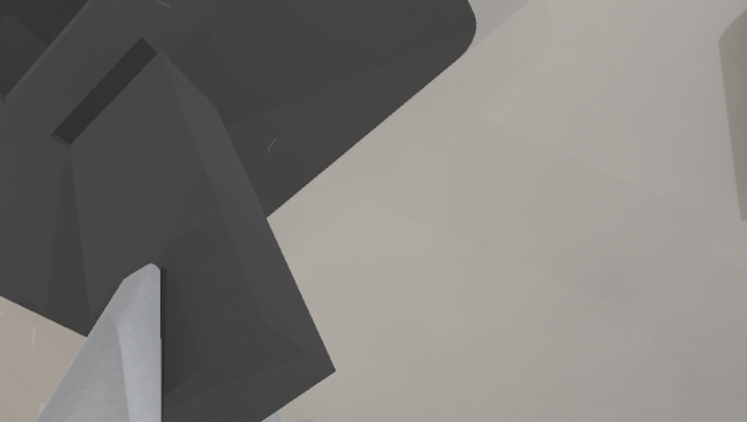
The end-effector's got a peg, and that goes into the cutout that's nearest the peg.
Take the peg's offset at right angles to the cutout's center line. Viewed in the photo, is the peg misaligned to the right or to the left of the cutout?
Right

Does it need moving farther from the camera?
Yes.
